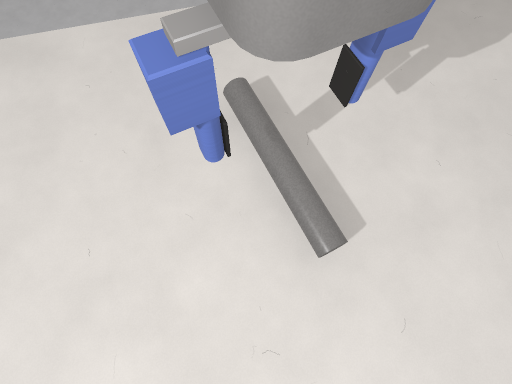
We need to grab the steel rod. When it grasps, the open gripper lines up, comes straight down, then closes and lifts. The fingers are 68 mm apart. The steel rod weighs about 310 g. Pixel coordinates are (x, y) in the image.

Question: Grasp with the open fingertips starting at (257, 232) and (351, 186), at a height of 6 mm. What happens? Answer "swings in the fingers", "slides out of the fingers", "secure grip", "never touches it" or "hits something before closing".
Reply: secure grip
